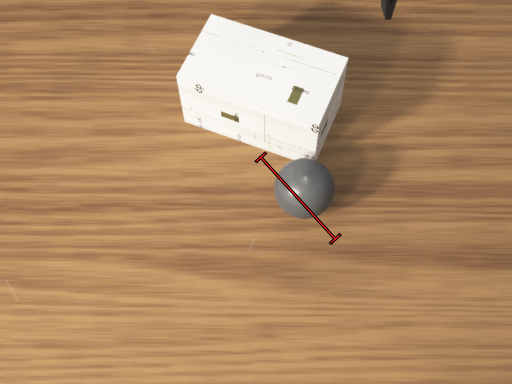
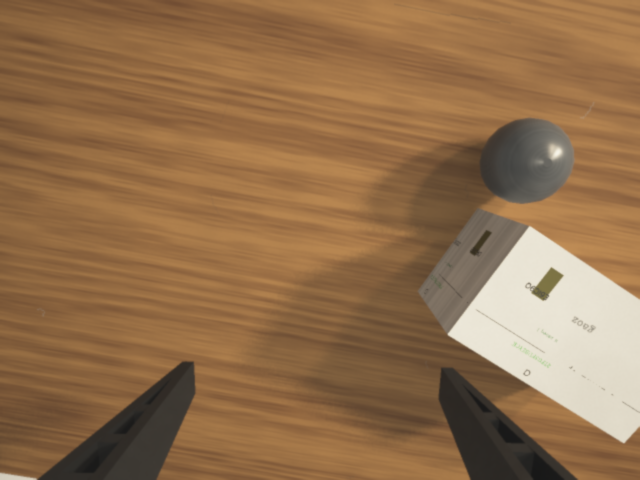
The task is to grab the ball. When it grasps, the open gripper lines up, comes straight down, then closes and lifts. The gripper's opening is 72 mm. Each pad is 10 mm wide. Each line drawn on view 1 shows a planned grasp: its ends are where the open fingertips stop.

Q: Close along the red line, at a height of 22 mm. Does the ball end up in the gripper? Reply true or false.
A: true
